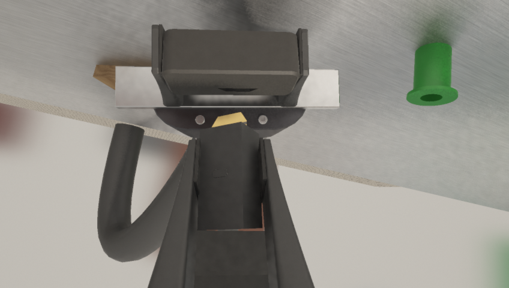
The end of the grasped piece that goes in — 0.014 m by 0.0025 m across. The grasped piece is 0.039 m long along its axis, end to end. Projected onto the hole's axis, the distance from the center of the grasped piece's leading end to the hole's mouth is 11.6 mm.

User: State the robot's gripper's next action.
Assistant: Swing the grasped piece's rear end 3.7° to the far side, pivoting on its tip. Twist it 28.9° clockwise, as seen from its rear end. Move the grasped piece 3 mm right and 4 mm to the far side. Then guide it straight in.
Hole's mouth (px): (238, 90)
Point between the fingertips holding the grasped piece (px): (230, 152)
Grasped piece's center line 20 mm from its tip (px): (230, 170)
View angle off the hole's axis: 66.3°
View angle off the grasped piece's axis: 67.5°
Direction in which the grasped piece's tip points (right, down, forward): [-0.03, -0.96, 0.29]
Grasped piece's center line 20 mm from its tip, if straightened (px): (230, 170)
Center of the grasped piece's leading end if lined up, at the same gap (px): (238, 118)
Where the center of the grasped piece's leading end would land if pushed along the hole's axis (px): (229, 85)
